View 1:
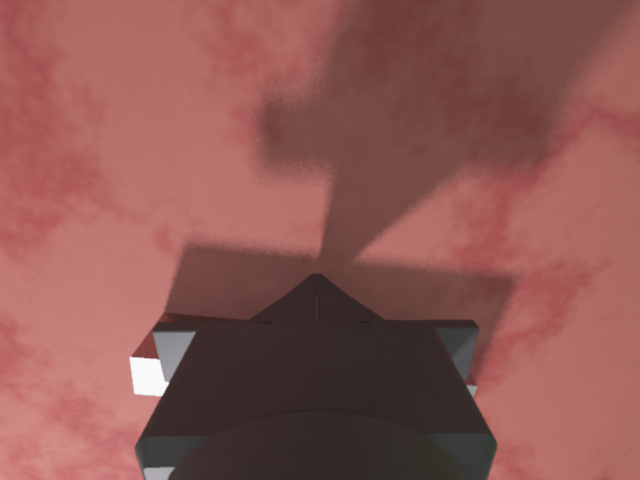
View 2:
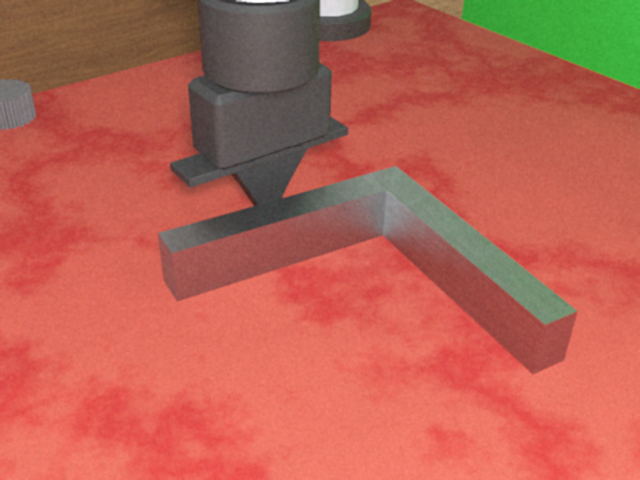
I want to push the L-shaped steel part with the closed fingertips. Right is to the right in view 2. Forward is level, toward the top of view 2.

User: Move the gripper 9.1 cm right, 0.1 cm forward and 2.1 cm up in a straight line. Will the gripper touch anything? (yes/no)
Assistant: yes
